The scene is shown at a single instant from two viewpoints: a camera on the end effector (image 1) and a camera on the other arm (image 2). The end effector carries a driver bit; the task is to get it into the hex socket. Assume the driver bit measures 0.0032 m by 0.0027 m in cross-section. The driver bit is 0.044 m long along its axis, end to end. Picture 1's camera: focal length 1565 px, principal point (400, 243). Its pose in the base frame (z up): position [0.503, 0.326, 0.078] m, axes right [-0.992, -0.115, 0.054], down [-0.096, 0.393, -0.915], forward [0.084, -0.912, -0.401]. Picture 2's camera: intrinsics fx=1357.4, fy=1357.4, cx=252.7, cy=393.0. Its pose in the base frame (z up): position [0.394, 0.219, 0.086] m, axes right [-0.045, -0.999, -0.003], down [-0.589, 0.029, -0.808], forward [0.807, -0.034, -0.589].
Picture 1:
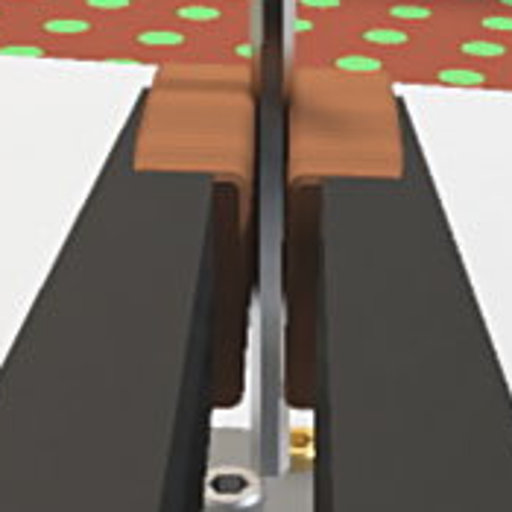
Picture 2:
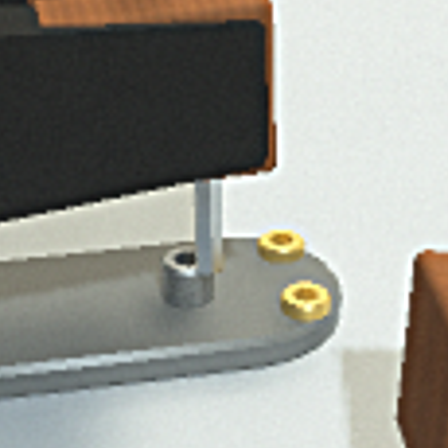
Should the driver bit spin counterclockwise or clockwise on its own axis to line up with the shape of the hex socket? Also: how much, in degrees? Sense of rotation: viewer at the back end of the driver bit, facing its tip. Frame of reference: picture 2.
Unclear from this view: probably between 18° clockwise and 13° counterclockwise. I'd look again from closer, or from another side.

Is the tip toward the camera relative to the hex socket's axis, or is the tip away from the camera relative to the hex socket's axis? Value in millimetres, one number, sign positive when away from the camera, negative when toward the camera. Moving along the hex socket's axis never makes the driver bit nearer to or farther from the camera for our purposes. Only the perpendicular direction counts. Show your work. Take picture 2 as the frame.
Picture 2: tip at (209, 269), hex socket at (187, 258)
Picture 1: tip at (269, 469), hex socket at (228, 483)
Let g be the gap along the axis, d the offset away from picture 2's camera, and s the offset to the right in picture 2
s ≈ 2.4 mm
In picture 2 it looks -1.3 mm out along the axis: 0.86 g + 0.51 d = -1.3
In picture 1 it looks 3.3 mm across the axis (right is positive): -0.98 d + 0.2 s = 3.3
Solving: g = 0.2 mm, d = -2.9 mm
=> -2.9
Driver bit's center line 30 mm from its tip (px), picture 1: (272, 121)
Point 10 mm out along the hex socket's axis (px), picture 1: (230, 373)
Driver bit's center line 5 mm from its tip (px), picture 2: (208, 229)
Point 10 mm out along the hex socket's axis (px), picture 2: (184, 177)
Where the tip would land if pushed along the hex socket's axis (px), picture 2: (209, 271)
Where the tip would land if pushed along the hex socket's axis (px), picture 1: (269, 471)

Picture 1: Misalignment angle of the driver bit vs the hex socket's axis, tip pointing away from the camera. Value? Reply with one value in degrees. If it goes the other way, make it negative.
0
